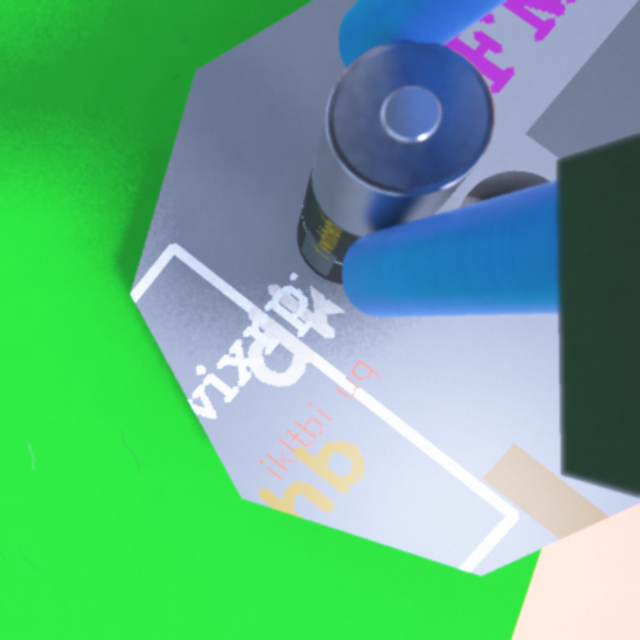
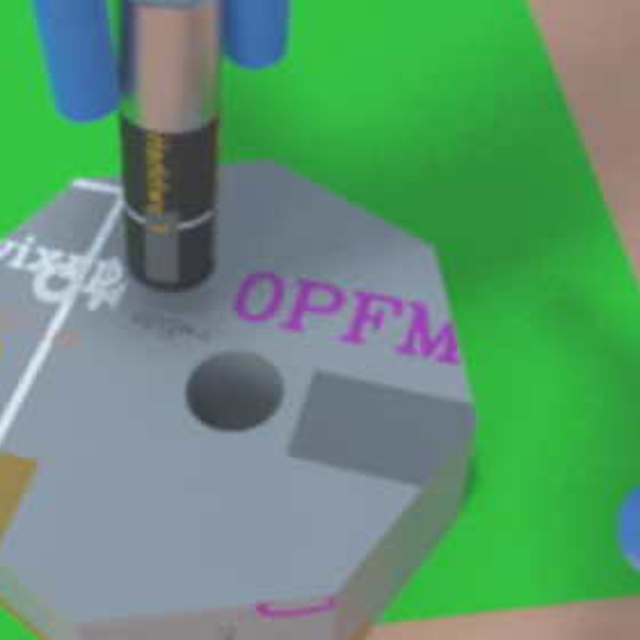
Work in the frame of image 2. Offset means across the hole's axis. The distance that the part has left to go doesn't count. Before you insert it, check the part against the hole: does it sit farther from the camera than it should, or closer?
Farther
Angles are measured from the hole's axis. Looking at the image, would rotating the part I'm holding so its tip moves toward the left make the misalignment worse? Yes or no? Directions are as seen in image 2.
Yes
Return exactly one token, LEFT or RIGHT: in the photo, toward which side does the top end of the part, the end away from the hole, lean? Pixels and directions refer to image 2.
RIGHT
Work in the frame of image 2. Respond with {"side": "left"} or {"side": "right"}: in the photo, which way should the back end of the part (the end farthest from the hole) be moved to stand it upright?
{"side": "left"}
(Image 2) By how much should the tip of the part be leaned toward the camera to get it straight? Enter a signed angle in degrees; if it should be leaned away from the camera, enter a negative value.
-2°
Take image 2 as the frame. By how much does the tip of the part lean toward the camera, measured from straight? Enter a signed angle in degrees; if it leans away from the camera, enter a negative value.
2°
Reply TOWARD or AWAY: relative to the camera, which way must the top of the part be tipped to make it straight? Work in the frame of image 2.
TOWARD
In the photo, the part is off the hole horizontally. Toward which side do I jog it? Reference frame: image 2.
The right side
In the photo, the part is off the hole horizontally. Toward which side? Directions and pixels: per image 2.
The left side
